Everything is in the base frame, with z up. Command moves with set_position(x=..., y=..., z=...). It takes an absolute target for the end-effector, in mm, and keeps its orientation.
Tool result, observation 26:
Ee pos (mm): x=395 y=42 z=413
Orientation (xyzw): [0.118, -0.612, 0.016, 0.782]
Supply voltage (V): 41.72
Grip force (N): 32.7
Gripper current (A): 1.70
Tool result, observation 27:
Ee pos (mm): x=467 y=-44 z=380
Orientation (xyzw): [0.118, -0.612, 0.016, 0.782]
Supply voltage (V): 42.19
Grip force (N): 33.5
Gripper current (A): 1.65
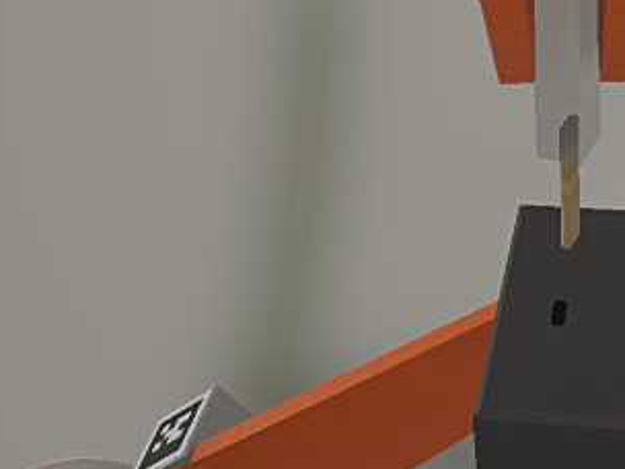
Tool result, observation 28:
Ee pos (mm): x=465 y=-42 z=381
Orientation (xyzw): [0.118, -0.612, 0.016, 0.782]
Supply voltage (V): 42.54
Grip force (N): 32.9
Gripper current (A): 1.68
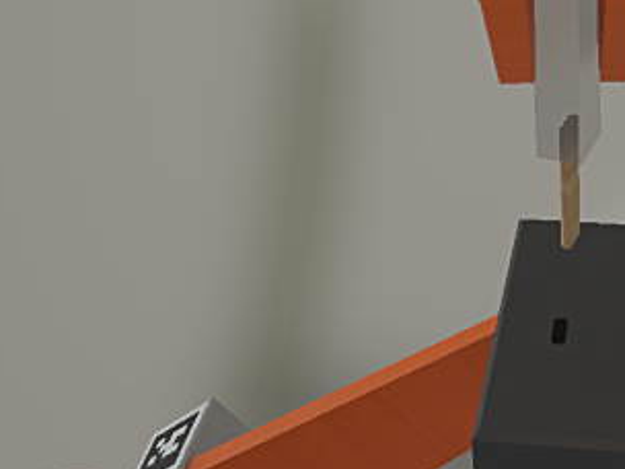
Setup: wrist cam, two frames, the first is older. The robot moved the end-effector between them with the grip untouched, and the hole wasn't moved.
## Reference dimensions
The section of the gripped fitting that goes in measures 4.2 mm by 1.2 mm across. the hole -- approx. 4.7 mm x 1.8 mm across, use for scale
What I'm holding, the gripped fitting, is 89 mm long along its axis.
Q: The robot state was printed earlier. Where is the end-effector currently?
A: x=465 y=-42 z=381

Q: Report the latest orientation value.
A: [0.118, -0.612, 0.016, 0.782]

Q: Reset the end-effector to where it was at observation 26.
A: set_position(x=395, y=42, z=413)
